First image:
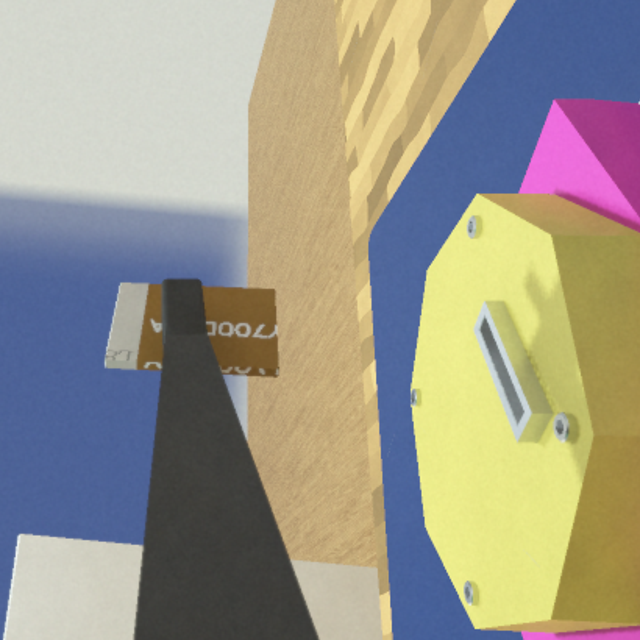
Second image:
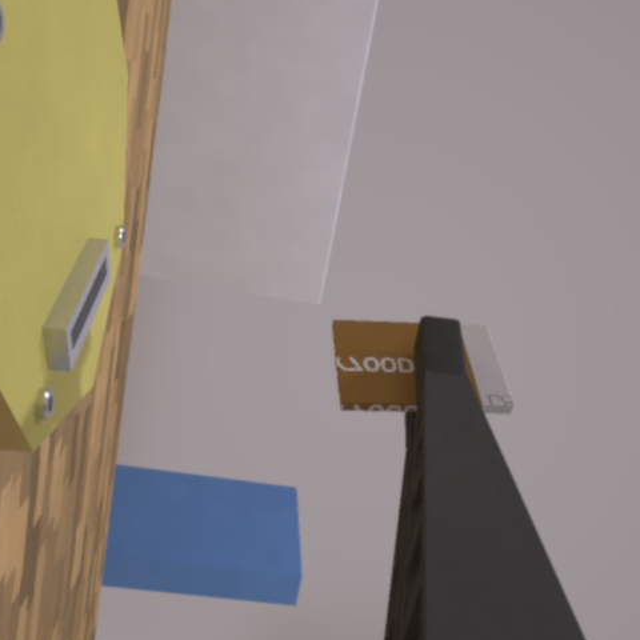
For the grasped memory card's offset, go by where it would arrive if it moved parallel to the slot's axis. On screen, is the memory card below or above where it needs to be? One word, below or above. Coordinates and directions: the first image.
above

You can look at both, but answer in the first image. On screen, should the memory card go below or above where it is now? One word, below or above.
below

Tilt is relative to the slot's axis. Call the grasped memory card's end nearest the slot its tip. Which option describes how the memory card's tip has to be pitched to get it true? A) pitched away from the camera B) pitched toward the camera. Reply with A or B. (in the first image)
A

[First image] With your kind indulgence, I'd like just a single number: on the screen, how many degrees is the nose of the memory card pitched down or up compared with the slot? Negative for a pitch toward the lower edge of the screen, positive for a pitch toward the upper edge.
-2°

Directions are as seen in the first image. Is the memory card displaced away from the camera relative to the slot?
No

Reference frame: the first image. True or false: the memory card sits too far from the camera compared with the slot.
False

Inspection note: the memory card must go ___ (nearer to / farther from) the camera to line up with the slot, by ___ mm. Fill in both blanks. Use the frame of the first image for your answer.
Farther from, 6.8 mm
